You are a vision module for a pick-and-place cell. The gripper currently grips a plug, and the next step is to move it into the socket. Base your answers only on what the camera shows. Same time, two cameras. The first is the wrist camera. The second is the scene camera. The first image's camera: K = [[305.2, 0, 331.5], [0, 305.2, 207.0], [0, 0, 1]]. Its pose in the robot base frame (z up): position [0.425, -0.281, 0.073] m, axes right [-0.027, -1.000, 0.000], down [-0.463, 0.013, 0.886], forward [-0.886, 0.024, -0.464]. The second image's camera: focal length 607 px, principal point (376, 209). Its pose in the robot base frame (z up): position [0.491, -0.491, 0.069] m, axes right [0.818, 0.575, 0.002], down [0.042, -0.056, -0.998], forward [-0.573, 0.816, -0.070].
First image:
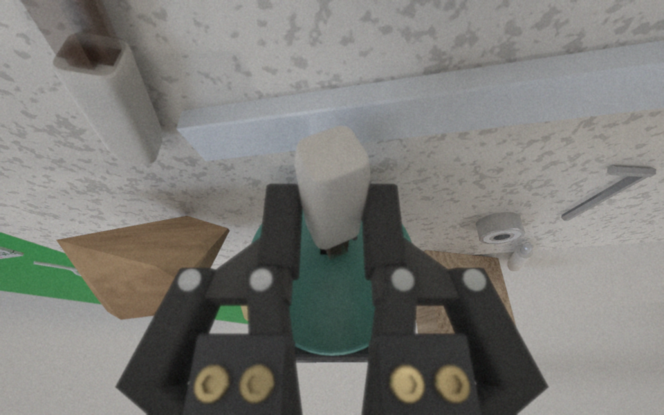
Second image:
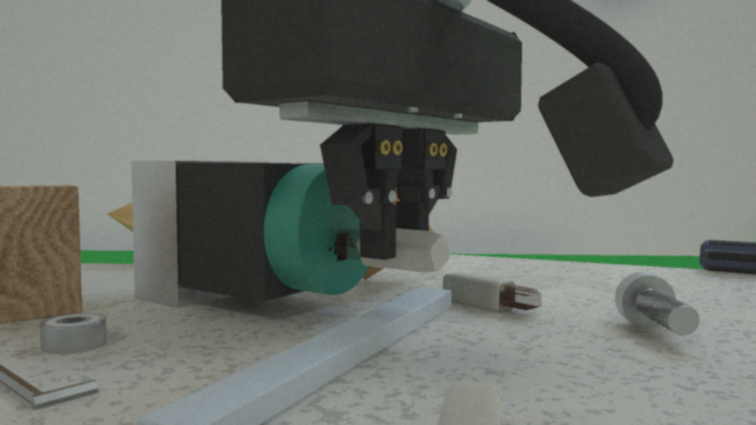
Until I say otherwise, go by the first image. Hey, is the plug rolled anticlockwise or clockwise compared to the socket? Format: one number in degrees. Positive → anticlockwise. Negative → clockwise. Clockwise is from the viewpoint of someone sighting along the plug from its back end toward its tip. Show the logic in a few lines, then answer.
Across its tip, its midline runs from (320, 247) to (343, 237)
Matched to the socket, that would run from (319, 242) to (344, 242)
So it's rolled about 25° anticlockwise
So: 25

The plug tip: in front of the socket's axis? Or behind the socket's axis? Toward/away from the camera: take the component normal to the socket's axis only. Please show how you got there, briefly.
The first image: tip at (332, 242), socket at (330, 238)
The second image: tip at (341, 243), socket at (342, 246)
Let g be the gap along the axis, d the offset away from the first image's camera, and s the offset to the right in the first image
s ≈ 0.5 mm
In the first image it looks -1.5 mm out along the axis: 0.37 g + 0.93 d - 0.01 s = -1.5
In the second image it looks -0.3 mm out along the axis: 0.79 g + 0.15 d - 0.6 s = -0.3
Solving: g = 0.3 mm, d = -1.7 mm
So: in front

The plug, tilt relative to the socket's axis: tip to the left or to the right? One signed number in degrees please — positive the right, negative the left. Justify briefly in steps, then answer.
Tip at (332, 242)
50 mm back along its center line: (332, 155)
If it were straight, that would be at (325, 155)
The difference has a component of 6.5 px to the right
At about 4.78 px/mm, that's 6.5 / 4.78 = 1.4 mm
Its back end leans asin(1.4 / 50) = 2° that way, so its tip points to the left
So: -2

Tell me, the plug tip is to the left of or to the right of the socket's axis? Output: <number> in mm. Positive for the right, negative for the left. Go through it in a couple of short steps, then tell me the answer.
Tip at (332, 242), socket at (330, 238)
Gap along the axis ≈ 0.3 mm
Pushed straight in, it lands at (332, 242)
Its miss has a component of 1.3 px to the right
Scale that way ≈ 2.81 px/mm
Offset = 1.3 / 2.81 = 0.5 mm
So: 0.5
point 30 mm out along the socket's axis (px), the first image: (326, 196)
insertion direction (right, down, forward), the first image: [0.03, 0.46, 0.89]
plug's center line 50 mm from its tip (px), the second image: (438, 253)
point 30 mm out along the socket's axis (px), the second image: (398, 252)
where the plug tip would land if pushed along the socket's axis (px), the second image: (341, 243)
